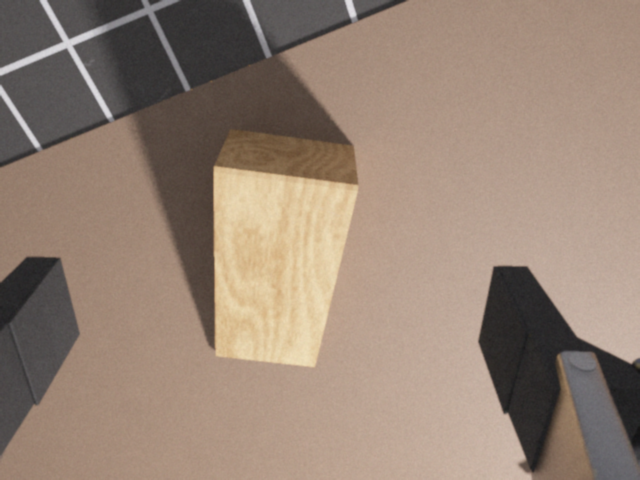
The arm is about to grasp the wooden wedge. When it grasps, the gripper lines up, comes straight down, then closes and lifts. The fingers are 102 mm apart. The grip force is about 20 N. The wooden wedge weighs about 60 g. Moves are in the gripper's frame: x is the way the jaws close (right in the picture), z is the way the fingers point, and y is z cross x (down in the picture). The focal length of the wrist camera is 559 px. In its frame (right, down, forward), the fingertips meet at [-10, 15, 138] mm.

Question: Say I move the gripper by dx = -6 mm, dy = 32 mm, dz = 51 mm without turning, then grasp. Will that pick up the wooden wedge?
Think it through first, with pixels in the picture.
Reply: Open fingertips: [130, 283] and [418, 289]
Their height above the table: 38 mm
Way in: clear.
Between the pads: nothing. They close 10 mm short of it.
Answer: No
